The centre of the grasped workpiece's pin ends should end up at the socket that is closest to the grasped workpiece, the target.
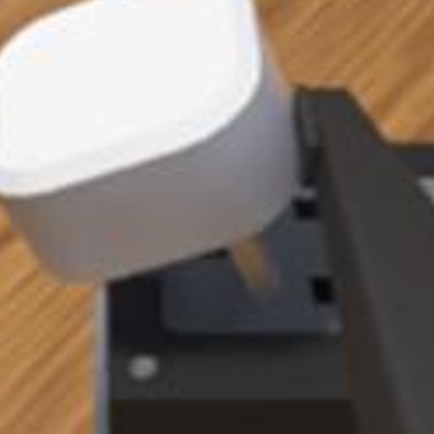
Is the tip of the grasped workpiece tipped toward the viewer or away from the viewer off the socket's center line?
Away
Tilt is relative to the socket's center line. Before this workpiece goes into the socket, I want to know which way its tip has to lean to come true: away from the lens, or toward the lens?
Toward the lens
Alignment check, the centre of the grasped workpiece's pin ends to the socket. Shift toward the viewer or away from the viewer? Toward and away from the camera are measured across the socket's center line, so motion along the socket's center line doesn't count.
Away
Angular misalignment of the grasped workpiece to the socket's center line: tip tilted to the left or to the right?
Right
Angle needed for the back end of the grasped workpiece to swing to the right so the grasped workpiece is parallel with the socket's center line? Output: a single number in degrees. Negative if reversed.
22.8
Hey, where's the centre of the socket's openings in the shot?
[261, 247]
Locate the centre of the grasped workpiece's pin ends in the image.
[207, 257]
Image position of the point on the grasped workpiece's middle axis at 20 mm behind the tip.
[164, 174]
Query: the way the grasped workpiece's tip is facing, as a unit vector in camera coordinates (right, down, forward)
[0.39, 0.66, 0.64]
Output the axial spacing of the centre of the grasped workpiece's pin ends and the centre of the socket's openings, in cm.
0.5
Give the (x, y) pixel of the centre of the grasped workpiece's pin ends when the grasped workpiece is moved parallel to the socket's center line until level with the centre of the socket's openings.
[205, 278]
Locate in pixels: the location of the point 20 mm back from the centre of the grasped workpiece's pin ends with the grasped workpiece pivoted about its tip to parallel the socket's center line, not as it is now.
[216, 160]
